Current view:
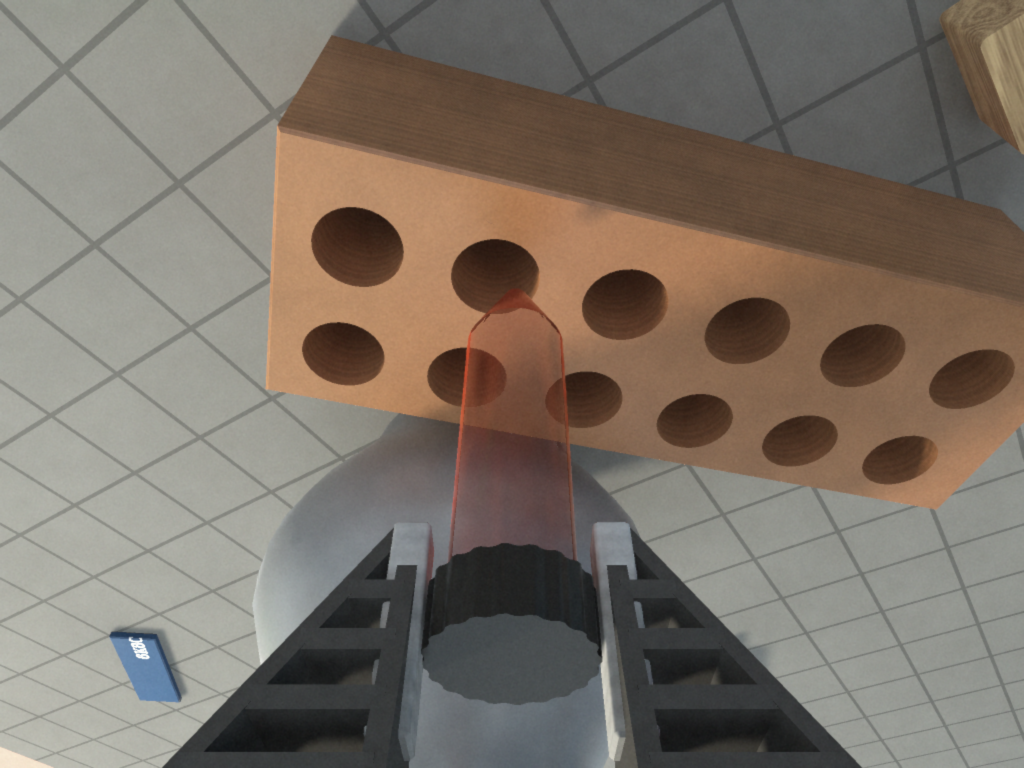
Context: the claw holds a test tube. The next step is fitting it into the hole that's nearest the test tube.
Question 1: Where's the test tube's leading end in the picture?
(515, 297)

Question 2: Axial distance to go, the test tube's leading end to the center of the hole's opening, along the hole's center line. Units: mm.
10.0 mm

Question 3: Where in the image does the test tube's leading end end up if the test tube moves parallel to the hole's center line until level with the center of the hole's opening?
(515, 271)

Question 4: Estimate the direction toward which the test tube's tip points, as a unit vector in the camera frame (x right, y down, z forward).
[0.01, -0.66, 0.75]

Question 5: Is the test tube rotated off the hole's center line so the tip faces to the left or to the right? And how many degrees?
1 degree right

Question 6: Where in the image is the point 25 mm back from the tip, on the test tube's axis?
(514, 374)

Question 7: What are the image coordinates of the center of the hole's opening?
(495, 278)

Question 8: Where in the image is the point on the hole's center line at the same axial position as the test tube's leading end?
(494, 304)

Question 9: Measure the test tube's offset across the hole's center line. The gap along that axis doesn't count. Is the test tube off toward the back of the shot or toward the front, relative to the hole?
Toward the front

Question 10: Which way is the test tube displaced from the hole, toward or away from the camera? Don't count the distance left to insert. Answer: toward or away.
toward

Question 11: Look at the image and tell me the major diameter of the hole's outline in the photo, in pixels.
89

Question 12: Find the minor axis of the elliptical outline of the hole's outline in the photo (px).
75

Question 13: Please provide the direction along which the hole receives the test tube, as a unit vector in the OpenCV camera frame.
[0.00, -0.66, 0.75]

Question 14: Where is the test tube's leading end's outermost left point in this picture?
(504, 297)
